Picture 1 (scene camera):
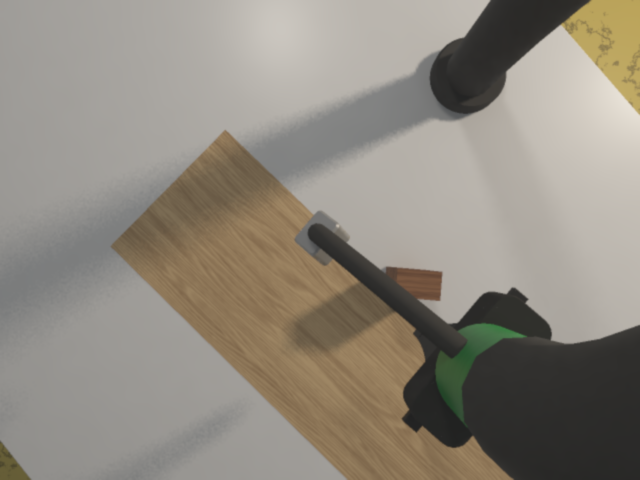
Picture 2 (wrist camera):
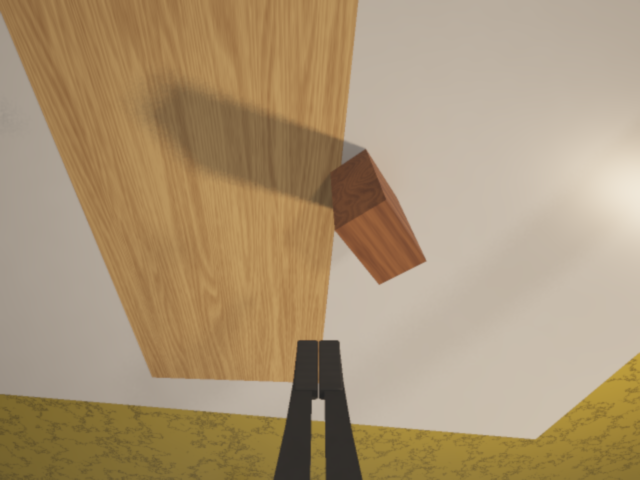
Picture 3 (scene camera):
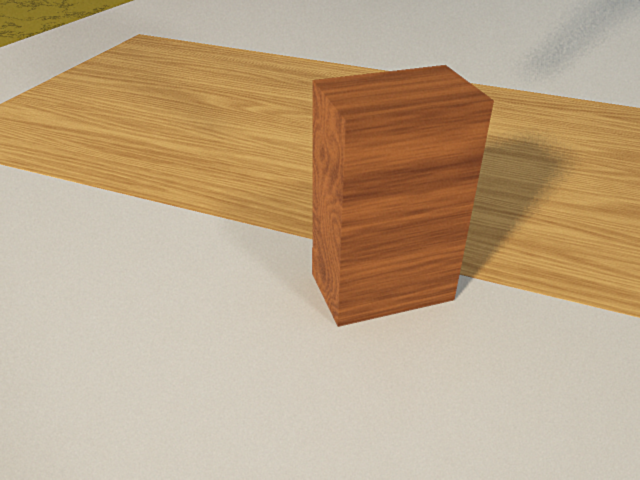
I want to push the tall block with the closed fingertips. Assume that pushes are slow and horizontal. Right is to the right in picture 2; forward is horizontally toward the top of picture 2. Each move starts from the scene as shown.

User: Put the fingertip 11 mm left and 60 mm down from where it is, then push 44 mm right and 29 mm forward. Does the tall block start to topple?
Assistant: Yes.

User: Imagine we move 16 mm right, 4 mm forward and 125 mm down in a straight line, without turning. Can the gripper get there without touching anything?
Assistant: No.
